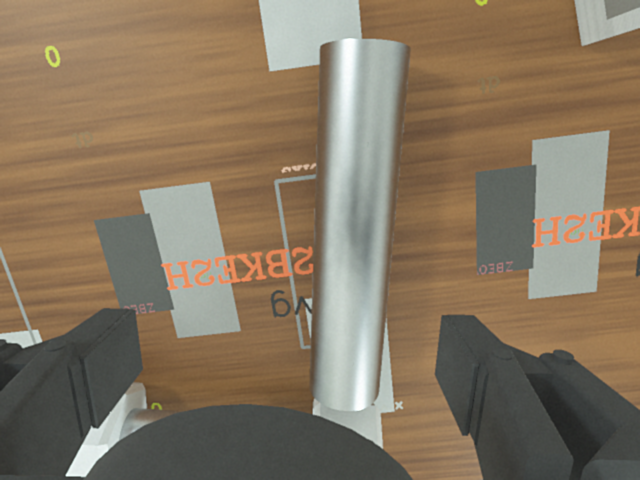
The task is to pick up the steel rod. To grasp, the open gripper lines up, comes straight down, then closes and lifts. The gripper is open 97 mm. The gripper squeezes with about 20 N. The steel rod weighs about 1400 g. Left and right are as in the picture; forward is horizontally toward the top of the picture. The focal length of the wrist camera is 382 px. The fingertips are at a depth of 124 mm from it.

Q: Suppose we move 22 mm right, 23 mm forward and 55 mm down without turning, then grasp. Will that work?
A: No

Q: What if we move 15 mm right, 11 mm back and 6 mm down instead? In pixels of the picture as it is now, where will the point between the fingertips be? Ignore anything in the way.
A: [333, 361]

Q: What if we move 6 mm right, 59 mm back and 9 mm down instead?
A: [308, 464]

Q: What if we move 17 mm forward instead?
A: [287, 293]

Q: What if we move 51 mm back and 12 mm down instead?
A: [294, 441]
